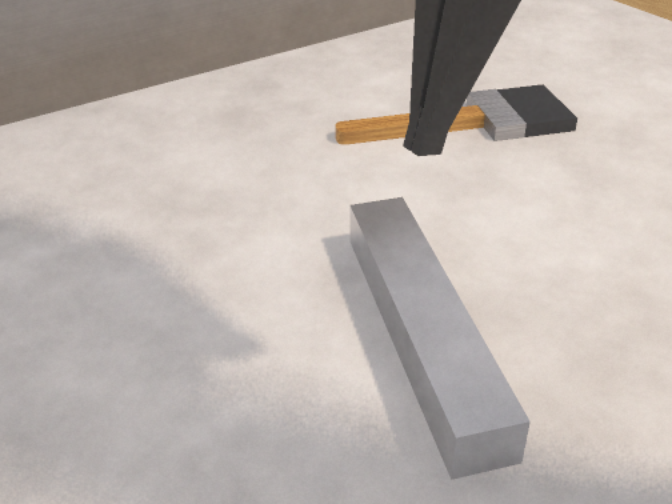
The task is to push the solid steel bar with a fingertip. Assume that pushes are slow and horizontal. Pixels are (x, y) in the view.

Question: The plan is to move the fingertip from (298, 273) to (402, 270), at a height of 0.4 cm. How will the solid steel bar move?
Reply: It slides, and turns clockwise by about 20° (seen from above).
